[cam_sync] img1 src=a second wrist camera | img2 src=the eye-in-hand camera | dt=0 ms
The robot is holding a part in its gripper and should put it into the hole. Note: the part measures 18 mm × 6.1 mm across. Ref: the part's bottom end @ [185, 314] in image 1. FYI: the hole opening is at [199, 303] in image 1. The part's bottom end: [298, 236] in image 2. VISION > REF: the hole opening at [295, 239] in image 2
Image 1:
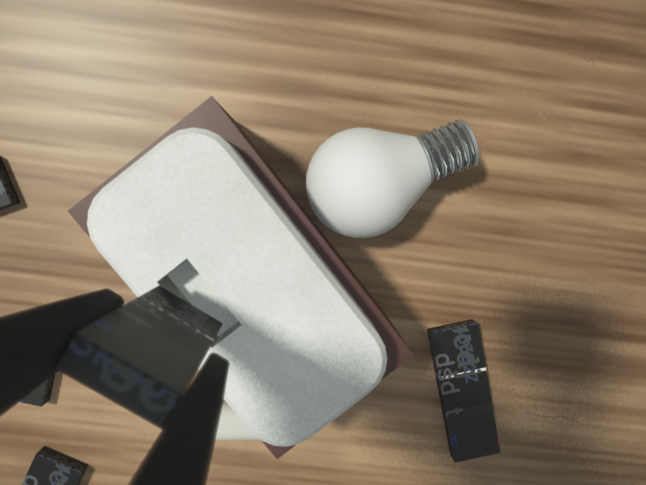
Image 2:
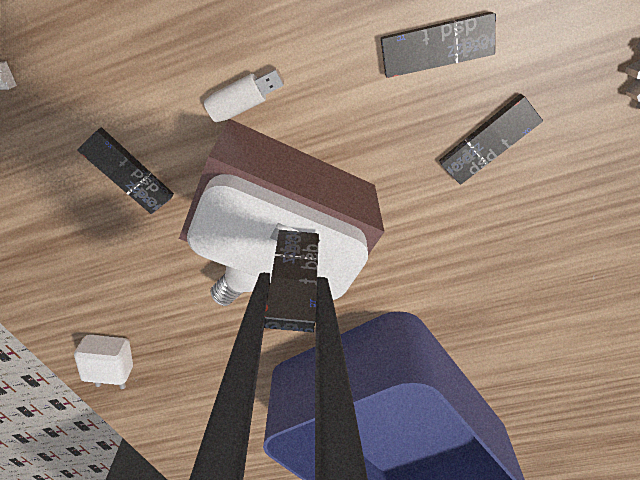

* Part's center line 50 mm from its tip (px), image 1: [122, 378]
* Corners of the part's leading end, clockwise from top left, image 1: [160, 287], [220, 323], [209, 341], [148, 305]
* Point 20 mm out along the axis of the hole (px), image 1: [181, 324]
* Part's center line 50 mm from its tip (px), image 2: [289, 321]
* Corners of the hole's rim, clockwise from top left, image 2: [277, 222], [320, 239], [311, 254], [269, 238]
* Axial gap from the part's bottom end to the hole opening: 2 mm
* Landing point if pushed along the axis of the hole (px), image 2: [298, 233]
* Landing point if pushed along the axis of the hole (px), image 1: [187, 312]
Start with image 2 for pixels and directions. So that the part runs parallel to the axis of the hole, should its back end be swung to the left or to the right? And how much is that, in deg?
0°
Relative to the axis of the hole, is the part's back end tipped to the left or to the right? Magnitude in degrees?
0°
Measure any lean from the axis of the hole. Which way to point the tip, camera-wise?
Away from the camera.
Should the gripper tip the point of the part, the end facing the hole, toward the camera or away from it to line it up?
Away from it
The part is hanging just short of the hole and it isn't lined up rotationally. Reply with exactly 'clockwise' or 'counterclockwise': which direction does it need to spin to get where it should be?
clockwise
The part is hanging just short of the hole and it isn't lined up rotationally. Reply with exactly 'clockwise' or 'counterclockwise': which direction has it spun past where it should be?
counterclockwise
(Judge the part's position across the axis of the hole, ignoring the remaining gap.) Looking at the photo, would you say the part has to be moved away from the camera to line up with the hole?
Yes
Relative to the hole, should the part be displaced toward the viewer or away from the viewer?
Away from the viewer
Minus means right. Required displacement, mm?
1 mm
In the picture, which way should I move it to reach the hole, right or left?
left
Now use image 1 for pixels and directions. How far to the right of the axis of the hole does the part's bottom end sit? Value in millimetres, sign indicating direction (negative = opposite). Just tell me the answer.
-3
